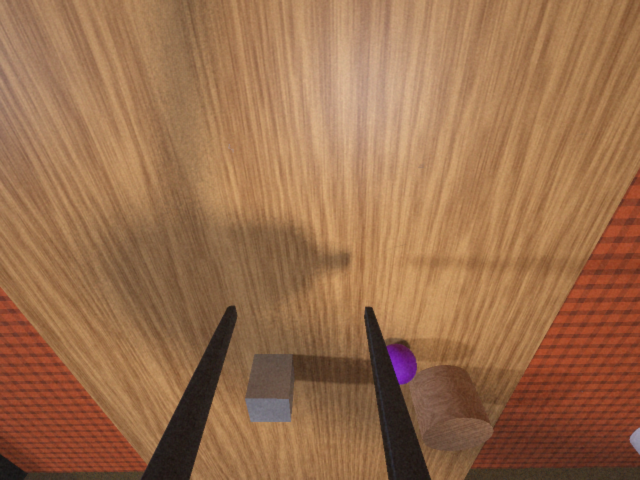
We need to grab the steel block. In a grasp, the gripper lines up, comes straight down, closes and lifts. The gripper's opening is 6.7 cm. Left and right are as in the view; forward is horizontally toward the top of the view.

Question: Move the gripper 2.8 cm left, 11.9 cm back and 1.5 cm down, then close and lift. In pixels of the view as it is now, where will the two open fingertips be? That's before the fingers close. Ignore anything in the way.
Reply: (227, 403) and (313, 404)

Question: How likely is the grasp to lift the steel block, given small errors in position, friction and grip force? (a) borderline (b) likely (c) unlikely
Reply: b
